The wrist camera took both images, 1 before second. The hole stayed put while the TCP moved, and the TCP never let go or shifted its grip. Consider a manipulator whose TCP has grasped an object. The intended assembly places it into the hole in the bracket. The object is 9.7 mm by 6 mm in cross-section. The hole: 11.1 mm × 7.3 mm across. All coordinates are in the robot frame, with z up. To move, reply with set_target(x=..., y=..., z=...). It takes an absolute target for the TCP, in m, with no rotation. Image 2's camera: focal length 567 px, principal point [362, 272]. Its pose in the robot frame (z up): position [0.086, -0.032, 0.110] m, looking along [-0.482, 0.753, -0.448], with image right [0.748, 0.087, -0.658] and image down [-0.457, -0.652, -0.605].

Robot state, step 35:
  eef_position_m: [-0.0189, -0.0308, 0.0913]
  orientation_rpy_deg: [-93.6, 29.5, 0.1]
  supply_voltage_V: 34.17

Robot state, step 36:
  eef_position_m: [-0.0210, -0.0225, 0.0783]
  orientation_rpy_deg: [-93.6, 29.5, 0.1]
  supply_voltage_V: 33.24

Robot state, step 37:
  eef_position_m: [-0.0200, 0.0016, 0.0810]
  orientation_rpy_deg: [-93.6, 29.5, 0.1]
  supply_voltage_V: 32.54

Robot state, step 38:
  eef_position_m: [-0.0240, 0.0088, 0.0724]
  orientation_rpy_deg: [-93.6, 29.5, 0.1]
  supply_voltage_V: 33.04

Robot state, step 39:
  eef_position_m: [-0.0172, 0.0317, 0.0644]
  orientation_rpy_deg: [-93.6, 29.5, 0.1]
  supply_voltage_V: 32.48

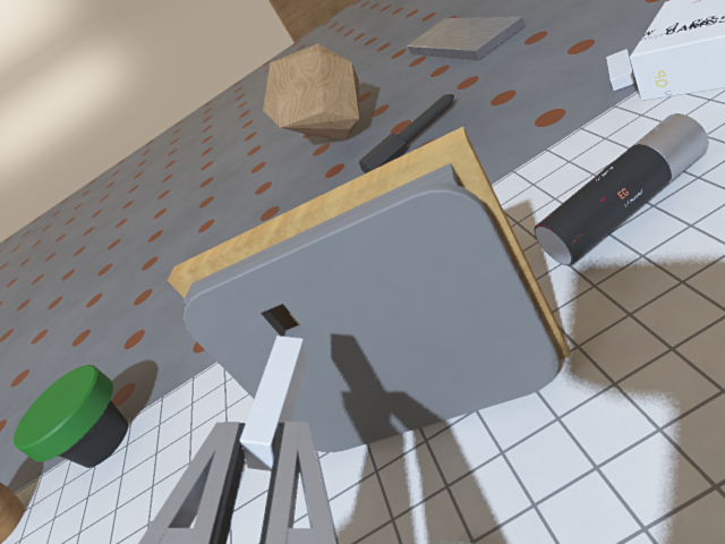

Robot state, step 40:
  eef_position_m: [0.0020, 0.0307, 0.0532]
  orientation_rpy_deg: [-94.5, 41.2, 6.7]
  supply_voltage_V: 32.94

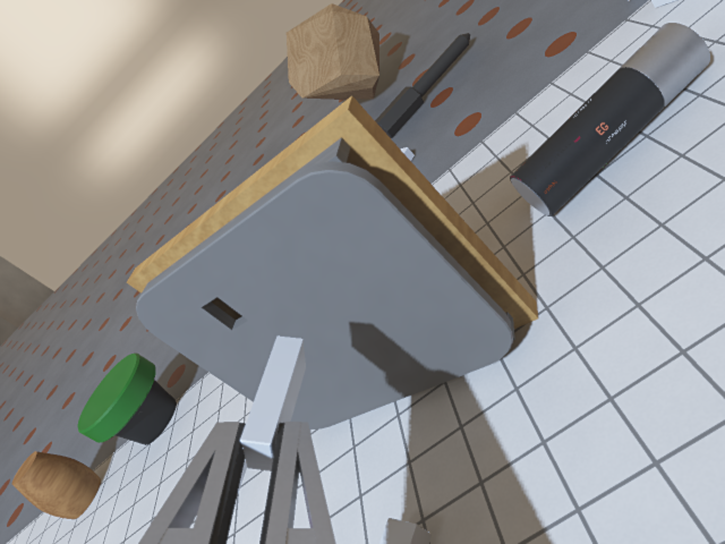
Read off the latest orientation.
[-94.5, 41.2, 6.7]

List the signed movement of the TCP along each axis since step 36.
[0.0230, 0.0532, -0.0251]
